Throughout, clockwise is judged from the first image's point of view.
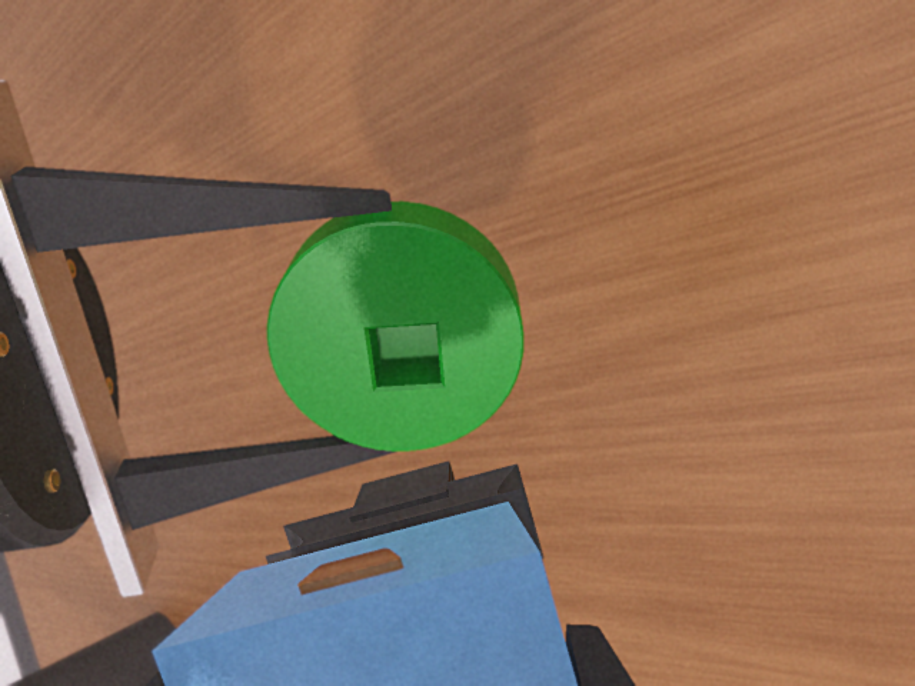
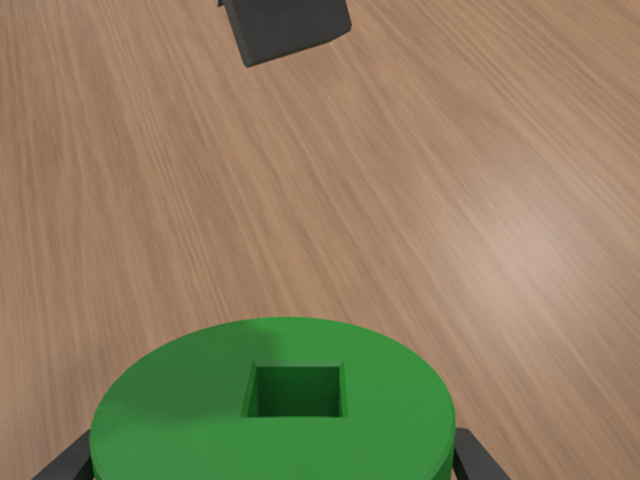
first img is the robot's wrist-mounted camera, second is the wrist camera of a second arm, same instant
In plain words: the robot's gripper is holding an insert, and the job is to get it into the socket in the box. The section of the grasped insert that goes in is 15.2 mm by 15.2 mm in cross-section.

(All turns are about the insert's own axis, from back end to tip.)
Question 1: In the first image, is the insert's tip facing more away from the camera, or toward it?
Away
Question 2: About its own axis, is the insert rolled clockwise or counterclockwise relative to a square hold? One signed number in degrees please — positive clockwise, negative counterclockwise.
-17
